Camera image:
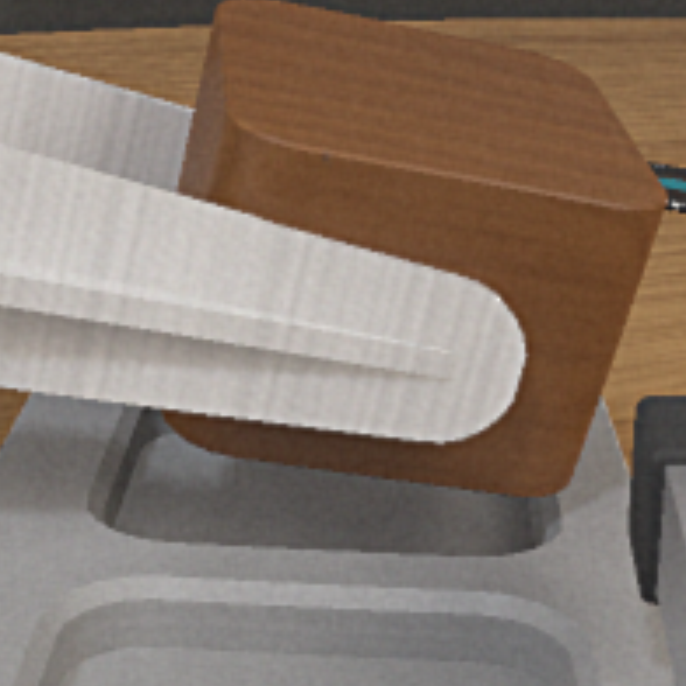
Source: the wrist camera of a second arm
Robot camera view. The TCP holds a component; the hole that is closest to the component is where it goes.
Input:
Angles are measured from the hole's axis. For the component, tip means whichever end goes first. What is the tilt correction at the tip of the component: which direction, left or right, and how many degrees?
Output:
Right, 10.8°
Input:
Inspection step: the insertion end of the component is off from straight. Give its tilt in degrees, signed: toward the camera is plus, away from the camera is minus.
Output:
-9.2°
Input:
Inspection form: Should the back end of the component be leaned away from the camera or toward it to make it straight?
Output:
The back end should be leaned 9.2° away from the camera.
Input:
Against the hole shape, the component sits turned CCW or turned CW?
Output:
CCW
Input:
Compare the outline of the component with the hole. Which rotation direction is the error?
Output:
Counterclockwise
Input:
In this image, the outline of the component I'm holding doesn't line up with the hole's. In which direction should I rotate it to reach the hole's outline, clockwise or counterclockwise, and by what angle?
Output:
Clockwise, 8.5°.
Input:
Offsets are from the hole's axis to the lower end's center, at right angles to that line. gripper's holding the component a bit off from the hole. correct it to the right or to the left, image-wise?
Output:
to the left
